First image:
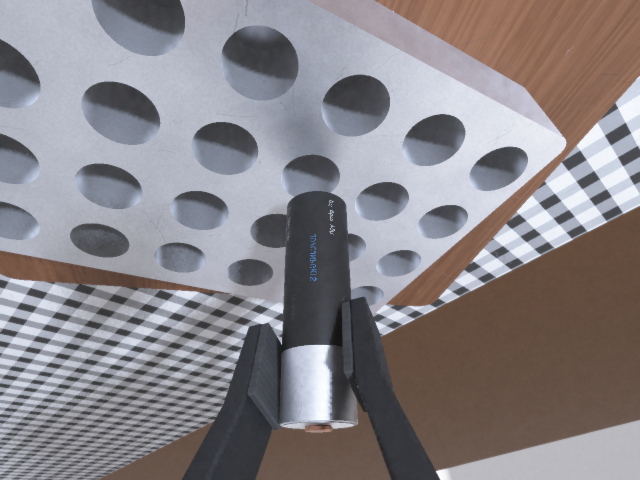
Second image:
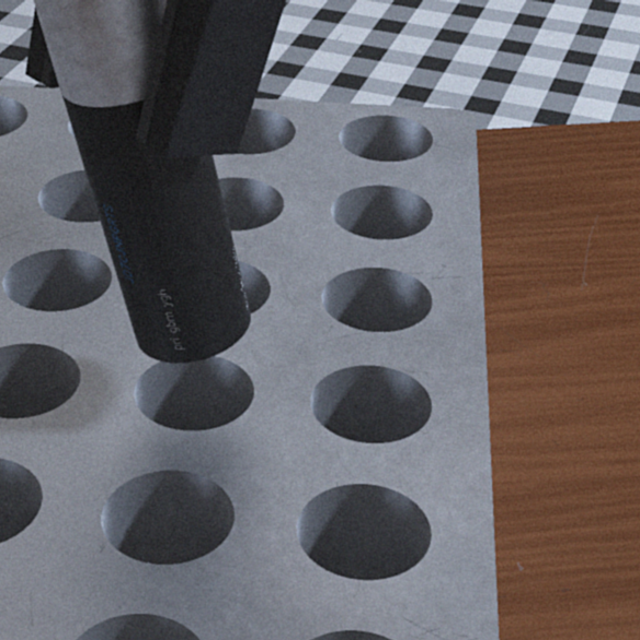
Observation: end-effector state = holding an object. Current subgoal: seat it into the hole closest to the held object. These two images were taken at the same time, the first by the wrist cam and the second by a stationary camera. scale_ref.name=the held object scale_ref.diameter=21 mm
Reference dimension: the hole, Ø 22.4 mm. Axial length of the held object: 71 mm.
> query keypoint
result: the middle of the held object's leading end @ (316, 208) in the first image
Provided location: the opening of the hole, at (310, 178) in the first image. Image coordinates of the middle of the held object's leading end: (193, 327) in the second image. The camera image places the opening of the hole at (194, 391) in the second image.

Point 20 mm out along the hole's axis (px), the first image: (314, 217)
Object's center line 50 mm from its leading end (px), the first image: (317, 350)
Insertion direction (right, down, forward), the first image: [-0.09, -0.77, 0.64]
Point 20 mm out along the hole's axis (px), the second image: (191, 305)
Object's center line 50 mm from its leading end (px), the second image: (127, 80)
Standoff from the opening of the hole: 0.0157 m
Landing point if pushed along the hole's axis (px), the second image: (195, 394)
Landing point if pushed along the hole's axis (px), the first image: (313, 178)

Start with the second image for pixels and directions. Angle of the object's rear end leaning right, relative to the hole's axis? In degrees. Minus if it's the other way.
-11

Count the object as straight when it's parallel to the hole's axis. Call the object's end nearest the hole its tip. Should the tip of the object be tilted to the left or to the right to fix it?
The tip should be tilted to the left.

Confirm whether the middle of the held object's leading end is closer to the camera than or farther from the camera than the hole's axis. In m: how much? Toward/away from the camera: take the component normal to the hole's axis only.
Closer, 0.0010 m

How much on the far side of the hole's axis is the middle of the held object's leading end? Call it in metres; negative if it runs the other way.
-0.0010

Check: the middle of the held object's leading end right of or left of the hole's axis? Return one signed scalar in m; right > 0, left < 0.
+0.0003

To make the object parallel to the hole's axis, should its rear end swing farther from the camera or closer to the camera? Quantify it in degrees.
Closer, 1°

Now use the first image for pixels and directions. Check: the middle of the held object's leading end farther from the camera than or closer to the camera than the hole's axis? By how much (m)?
Farther, 0.0001 m
